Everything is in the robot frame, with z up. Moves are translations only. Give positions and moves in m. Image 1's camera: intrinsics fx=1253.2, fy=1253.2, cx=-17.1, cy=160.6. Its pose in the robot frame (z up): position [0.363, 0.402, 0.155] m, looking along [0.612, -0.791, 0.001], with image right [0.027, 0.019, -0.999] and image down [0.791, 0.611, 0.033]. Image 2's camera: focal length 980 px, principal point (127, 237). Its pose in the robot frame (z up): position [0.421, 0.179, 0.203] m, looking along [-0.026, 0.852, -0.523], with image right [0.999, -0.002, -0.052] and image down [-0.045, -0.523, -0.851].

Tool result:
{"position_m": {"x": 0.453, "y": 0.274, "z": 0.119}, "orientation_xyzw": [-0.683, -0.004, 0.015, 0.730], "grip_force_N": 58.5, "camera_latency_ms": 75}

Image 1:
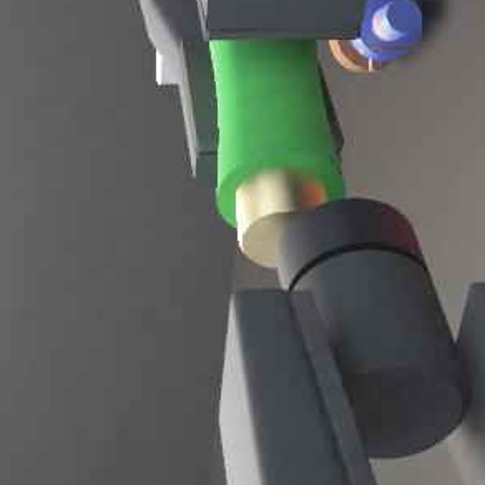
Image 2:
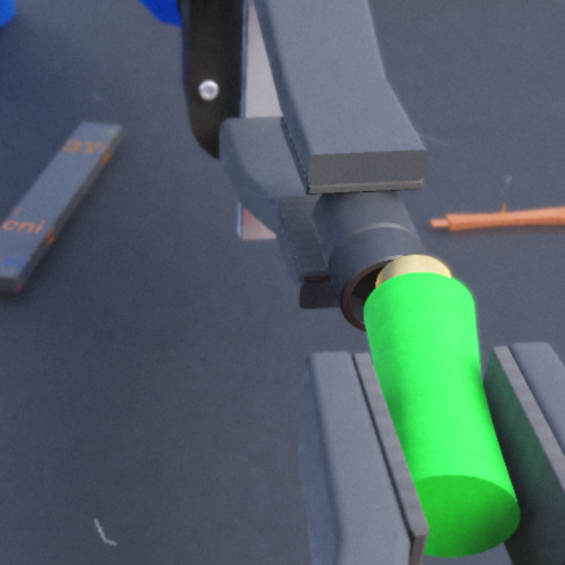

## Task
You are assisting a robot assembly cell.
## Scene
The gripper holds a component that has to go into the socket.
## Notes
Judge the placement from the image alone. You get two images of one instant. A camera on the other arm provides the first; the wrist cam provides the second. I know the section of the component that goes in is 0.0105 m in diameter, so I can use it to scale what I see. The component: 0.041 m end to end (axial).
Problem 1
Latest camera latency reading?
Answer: 75 ms
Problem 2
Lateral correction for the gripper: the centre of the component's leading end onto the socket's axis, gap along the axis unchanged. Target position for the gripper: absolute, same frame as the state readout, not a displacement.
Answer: {"x": 0.451, "y": 0.274, "z": 0.113}
